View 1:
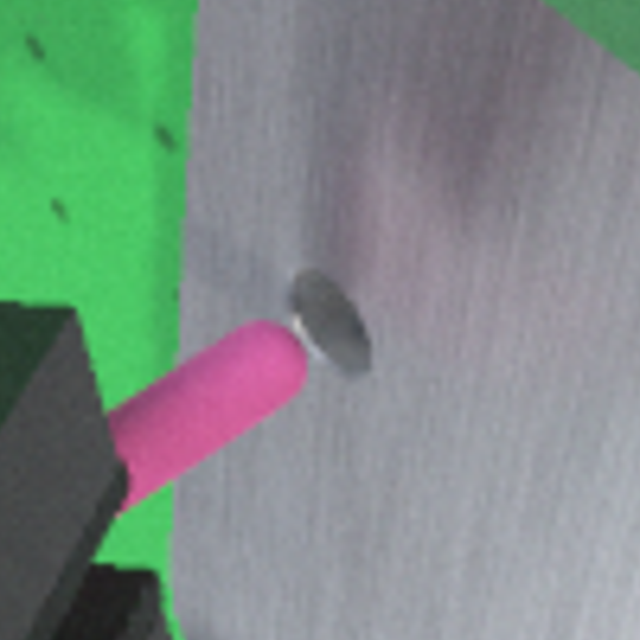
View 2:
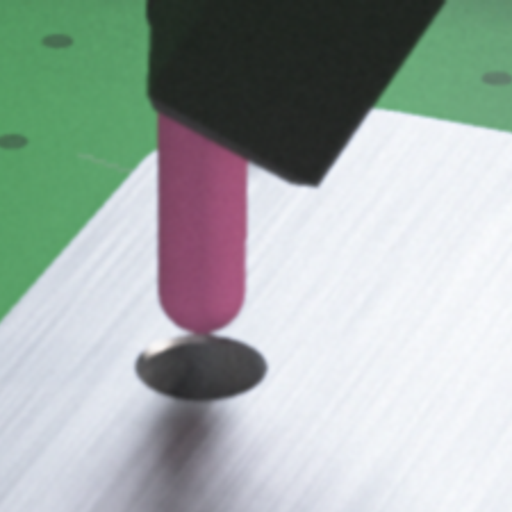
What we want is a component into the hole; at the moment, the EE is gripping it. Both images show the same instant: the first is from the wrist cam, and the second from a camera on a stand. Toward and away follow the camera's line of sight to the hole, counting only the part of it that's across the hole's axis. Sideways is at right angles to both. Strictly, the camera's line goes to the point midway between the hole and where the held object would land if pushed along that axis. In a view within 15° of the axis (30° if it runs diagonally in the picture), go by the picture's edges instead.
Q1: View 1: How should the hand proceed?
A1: It's lined up and straight, so slide it straight in.
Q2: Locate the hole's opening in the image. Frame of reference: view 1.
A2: (327, 323)
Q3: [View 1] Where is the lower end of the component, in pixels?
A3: (295, 343)
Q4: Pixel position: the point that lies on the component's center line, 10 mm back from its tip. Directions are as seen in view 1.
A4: (168, 427)
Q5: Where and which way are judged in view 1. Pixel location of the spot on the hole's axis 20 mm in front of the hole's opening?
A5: (70, 492)
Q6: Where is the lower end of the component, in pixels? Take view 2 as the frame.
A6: (201, 328)
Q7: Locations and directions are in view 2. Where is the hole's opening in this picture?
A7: (201, 367)
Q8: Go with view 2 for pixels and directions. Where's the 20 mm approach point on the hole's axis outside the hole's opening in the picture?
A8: (203, 55)
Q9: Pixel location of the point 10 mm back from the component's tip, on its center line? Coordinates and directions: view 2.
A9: (202, 174)
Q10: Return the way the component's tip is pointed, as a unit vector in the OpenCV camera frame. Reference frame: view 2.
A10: [-0.01, 0.81, 0.59]
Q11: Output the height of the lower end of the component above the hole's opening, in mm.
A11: 2.6
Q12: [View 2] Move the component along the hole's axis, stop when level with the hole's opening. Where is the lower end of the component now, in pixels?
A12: (201, 367)
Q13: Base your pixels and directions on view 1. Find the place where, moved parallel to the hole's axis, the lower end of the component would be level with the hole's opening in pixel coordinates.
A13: (327, 322)
